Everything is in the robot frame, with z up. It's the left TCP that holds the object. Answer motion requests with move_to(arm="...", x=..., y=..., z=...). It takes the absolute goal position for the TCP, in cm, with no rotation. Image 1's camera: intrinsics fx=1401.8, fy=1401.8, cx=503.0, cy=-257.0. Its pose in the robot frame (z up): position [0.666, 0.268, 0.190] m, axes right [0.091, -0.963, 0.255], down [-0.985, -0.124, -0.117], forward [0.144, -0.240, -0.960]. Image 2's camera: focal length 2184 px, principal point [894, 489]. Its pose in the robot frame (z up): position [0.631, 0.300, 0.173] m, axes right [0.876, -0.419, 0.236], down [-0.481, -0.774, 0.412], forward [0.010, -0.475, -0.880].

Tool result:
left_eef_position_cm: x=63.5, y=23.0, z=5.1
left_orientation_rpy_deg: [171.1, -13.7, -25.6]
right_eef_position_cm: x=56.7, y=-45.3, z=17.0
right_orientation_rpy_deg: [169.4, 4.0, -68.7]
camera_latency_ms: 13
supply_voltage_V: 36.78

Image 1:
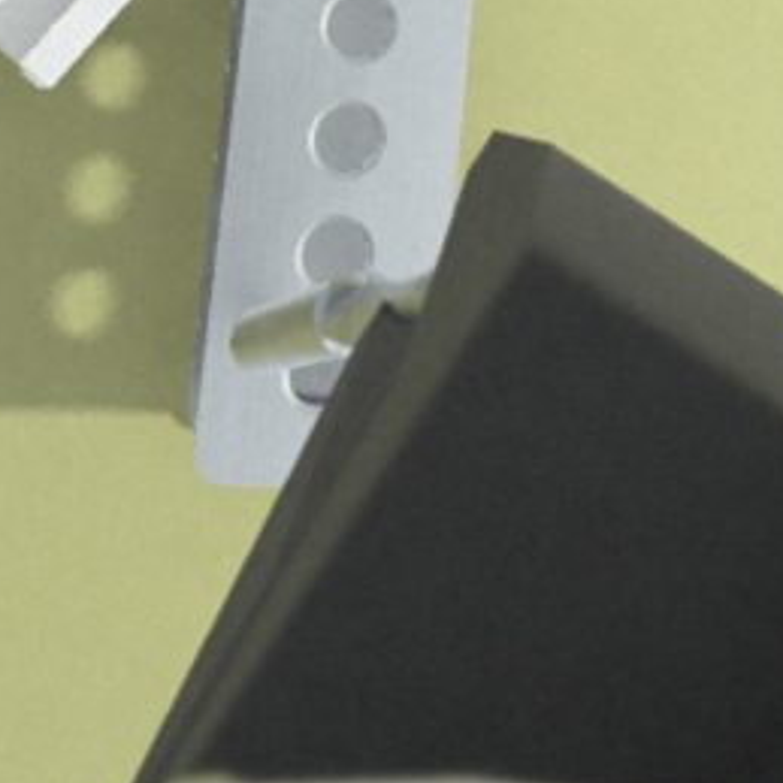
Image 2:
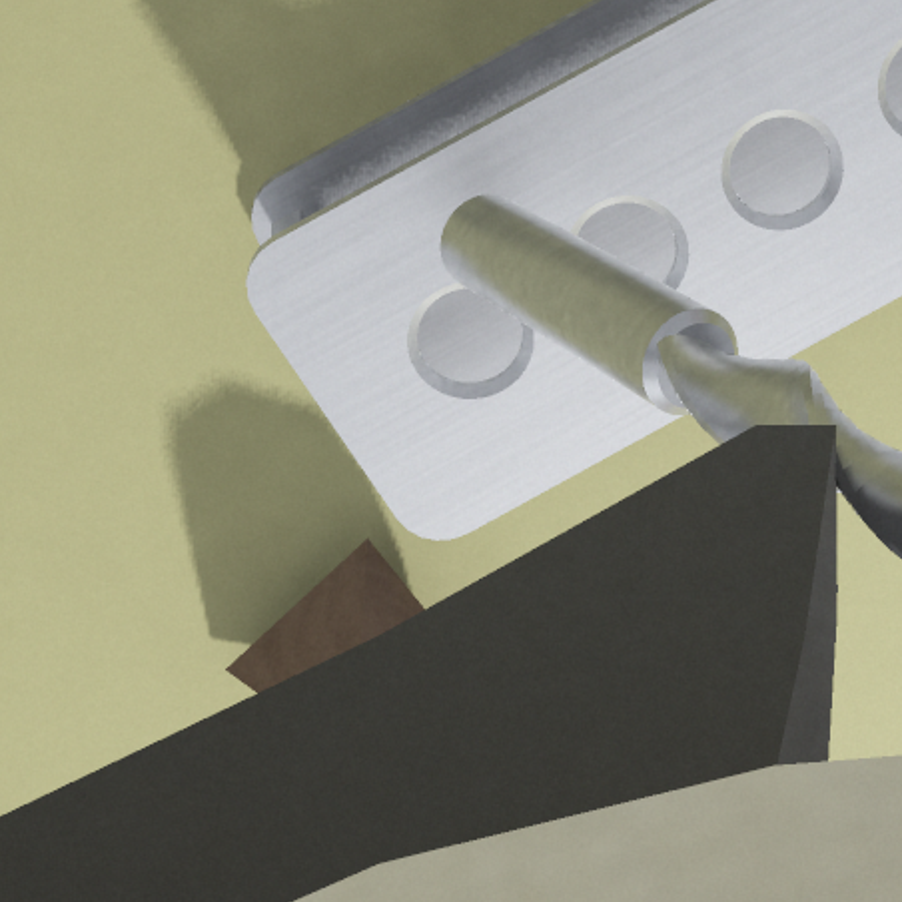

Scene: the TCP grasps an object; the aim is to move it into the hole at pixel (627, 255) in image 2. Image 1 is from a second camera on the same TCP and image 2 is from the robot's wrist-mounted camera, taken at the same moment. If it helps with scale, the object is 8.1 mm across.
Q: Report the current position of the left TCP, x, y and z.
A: x=63.5, y=23.0, z=5.1

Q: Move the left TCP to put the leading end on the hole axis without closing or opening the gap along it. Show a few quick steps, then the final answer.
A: Now at x=63.5, y=23.0, z=5.1
Move by x=0.9, y=-1.0, z=0.0
x: 63.5 + 0.9 = 64.4
y: 23.0 - 1.0 = 22.0
z: 5.1 + 0.0 = 5.1
=> move_to(arm="left", x=64.4, y=22.0, z=5.1)
